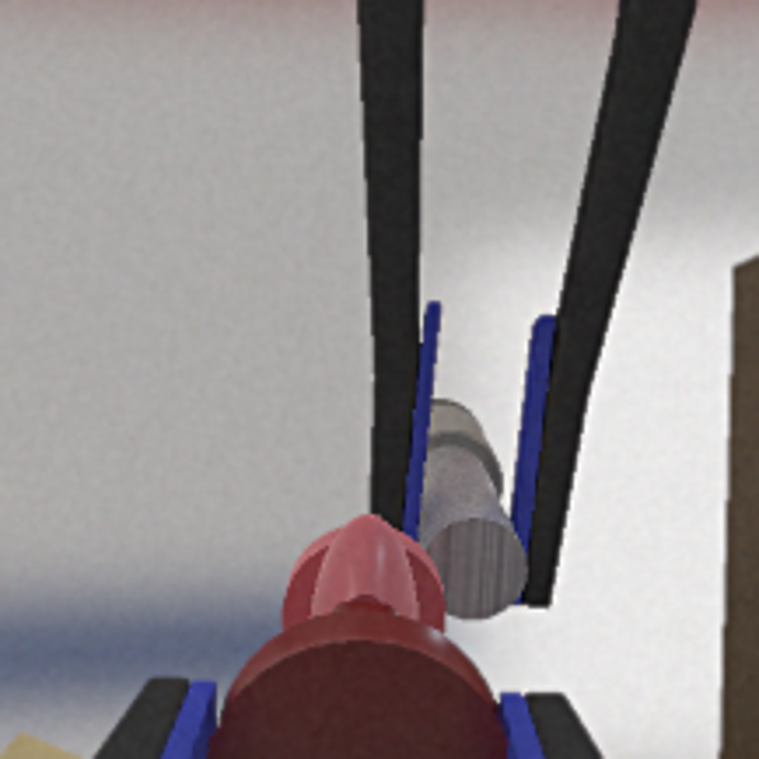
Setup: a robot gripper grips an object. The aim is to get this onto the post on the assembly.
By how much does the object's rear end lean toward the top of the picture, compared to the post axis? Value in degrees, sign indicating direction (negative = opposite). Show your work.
Leading end at (364, 600)
50 mm back along its center line: (361, 729)
If it were straight, that would be at (361, 729)
The difference has a component of 0.0 px toward the top of the picture
At about 10.05 px/mm, that's 0.0 / 10.05 = 0.0 mm
Its rear end leans asin(0.0 / 50) = 0° that way
So: 0
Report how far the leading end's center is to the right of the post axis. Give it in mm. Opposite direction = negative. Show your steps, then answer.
Leading end at (364, 600), post at (474, 570)
Gap along the axis ≈ 0.2 mm
Pushed straight on, it lands at (364, 599)
Its miss has a component of 109.7 px to the left
Scale that way ≈ 7.88 px/mm
Offset = 109.7 / 7.88 = 13.9 mm
So: -13.9
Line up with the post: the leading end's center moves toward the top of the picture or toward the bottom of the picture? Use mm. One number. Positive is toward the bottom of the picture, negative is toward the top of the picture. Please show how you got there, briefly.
Leading end at (364, 600), post at (474, 570)
Gap along the axis ≈ 0.2 mm
Pushed straight on, it lands at (364, 599)
Its miss has a component of 29.8 px toward the bottom of the picture
Scale that way ≈ 7.67 px/mm
Offset = 29.8 / 7.67 = 3.9 mm
So: -3.9
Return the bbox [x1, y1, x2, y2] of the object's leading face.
[286, 523, 442, 674]
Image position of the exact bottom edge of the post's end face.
(473, 621)
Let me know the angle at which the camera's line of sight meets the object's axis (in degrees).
14°
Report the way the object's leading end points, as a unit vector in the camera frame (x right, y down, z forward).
[0.00, -0.28, 0.96]
